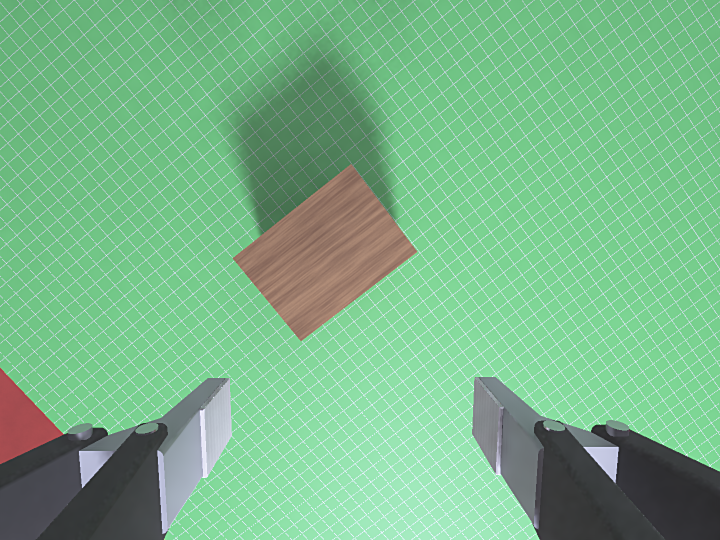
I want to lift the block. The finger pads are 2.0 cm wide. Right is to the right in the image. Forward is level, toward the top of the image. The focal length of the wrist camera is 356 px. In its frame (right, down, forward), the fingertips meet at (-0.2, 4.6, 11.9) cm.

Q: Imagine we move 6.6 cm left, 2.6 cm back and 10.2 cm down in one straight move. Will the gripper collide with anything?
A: No.

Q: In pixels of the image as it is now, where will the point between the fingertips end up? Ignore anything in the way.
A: (247, 367)

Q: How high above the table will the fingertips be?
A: 3.5 cm

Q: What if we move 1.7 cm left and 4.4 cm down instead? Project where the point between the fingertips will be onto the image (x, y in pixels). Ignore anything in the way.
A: (314, 359)

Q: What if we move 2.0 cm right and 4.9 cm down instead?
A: (395, 355)

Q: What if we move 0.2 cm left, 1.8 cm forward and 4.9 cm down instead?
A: (349, 318)

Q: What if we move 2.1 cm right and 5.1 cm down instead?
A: (396, 353)

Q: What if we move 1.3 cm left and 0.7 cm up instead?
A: (311, 418)

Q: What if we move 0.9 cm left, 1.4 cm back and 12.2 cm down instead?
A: (340, 338)

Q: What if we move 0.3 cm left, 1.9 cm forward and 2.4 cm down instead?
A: (345, 332)
